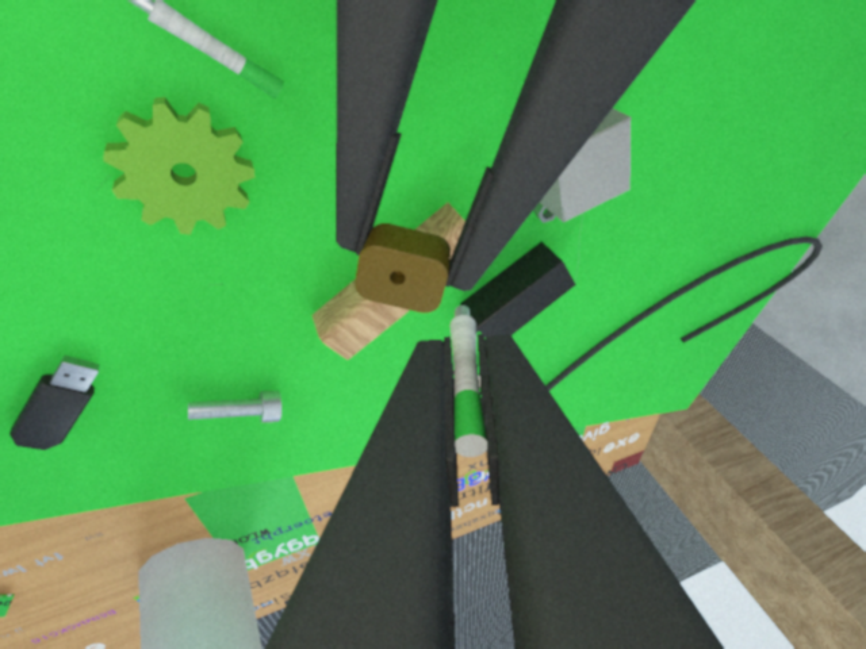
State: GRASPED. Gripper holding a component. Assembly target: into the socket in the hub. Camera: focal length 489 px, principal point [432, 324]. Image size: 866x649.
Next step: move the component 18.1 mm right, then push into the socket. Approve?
No. That move goes the wrong way. Swing the component's tail end 4.7° left and 2.0° closer to the camera, pivoting on its leading end. Move the component 18.1 mm left. Then guide it straight in.

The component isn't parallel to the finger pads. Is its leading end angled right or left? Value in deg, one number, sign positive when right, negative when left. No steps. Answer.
0.0

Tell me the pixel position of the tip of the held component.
[462, 311]

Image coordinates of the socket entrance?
[397, 278]

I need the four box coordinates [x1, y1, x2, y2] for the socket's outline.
[389, 271, 405, 284]

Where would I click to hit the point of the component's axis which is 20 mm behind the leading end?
[465, 363]

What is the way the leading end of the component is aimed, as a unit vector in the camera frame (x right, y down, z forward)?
[0.01, -0.60, 0.80]

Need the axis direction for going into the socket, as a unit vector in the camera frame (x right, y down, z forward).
[0.09, -0.56, 0.83]

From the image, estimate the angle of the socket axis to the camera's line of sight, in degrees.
29.8

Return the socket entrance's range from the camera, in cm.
13.2 cm

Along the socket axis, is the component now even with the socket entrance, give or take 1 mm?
No

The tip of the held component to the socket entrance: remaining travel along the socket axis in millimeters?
10.1 mm

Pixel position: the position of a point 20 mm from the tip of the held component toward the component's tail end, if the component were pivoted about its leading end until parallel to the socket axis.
[458, 359]

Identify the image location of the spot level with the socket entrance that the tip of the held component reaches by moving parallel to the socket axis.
[463, 291]

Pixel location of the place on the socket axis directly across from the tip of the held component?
[391, 297]

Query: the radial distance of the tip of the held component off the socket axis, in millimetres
18.1
